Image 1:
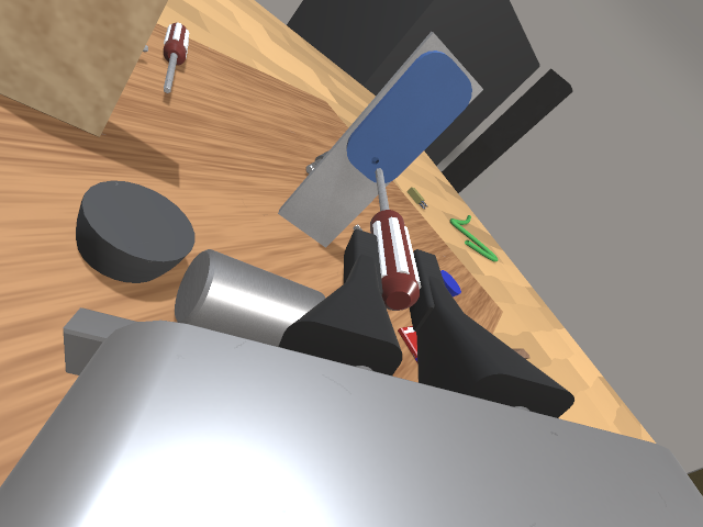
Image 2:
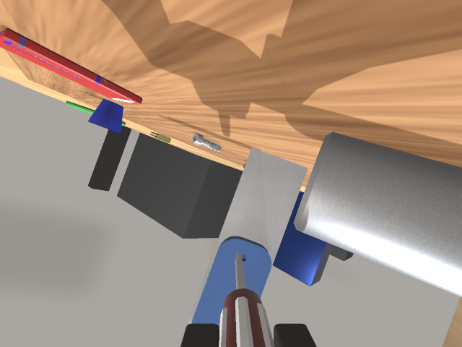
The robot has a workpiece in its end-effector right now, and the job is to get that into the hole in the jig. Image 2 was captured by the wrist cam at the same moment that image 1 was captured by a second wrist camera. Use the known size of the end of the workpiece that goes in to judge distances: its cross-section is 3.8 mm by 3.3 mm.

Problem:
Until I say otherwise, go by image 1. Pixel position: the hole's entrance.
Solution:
(375, 160)
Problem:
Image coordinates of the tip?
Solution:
(378, 171)
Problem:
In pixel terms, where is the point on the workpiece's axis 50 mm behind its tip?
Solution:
(386, 219)
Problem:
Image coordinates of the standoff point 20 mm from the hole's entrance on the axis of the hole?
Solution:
(377, 176)
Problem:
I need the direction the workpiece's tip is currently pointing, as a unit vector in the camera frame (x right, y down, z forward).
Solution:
[0.00, -0.58, 0.82]
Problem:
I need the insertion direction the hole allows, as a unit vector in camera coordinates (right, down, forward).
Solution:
[0.00, -0.58, 0.82]
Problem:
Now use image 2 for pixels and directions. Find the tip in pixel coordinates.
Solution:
(238, 255)
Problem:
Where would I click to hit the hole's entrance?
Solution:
(243, 257)
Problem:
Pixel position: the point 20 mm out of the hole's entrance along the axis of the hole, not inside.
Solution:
(245, 271)
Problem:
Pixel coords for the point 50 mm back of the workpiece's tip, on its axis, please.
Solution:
(242, 301)
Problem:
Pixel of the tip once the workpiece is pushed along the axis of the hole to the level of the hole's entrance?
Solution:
(238, 252)
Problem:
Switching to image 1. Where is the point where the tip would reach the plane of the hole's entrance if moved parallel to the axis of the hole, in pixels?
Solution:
(378, 168)
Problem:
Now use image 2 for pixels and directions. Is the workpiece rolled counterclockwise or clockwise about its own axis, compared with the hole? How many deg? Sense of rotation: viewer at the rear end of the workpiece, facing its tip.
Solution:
Hard to tell from this view: somewhere between 1° counterclockwise and 36° counterclockwise. I'd look again from closer, or from another side.
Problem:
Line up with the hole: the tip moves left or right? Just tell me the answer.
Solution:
right
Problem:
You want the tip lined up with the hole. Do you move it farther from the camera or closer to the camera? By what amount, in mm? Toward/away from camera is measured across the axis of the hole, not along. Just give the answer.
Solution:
farther, 3 mm
